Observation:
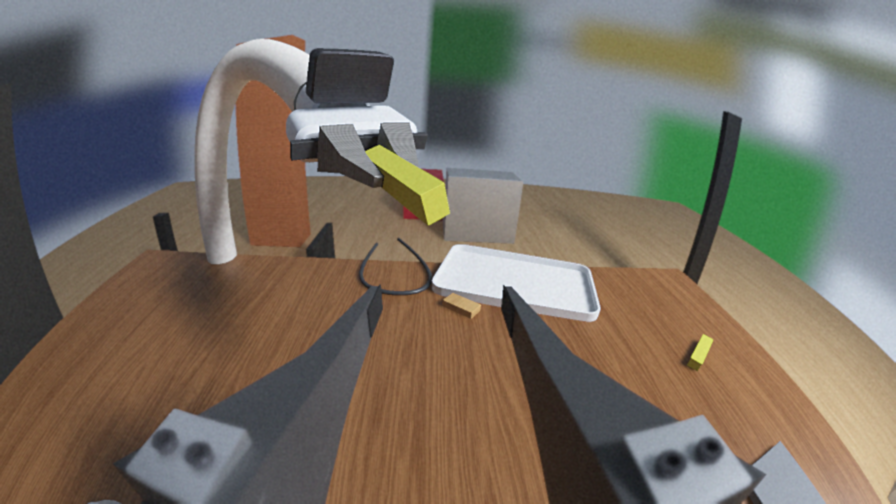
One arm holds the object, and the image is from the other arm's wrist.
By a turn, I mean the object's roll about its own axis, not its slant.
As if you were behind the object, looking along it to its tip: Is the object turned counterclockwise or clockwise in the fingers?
Clockwise

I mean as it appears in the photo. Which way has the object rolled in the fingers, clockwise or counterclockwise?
Counterclockwise

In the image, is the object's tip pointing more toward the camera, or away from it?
Toward

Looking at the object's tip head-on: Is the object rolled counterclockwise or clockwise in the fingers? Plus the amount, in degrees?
Counterclockwise, 21 degrees
